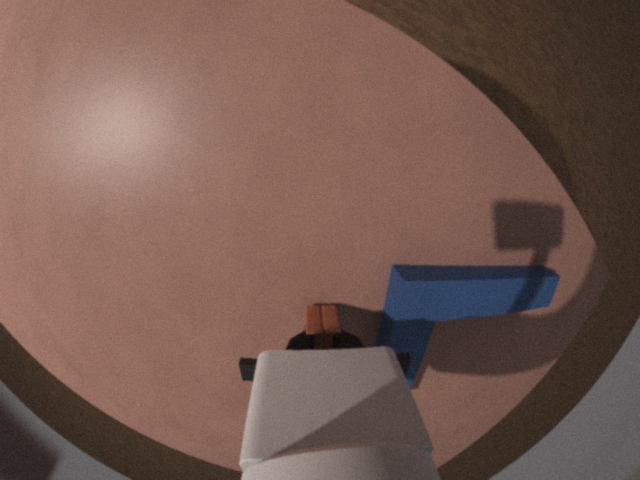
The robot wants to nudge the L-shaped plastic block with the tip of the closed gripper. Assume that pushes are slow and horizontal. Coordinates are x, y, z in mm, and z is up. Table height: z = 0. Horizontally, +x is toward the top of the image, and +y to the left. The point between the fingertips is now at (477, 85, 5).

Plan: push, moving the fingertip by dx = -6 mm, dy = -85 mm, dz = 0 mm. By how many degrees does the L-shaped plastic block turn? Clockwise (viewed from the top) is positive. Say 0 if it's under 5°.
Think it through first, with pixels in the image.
The push goes from (320, 315) to (437, 313).
In the image, it goes mostly right.
The center of mass is at (455, 317). Projected to the push's height, it's at (451, 312).
The push's line passes through the center of mass.
Pushing right, through the center of mass, slides it with almost no turn.
Answer: 0

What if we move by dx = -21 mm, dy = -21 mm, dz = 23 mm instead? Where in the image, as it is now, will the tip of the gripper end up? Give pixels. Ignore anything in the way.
(355, 360)

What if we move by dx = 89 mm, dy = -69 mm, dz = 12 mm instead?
(446, 181)
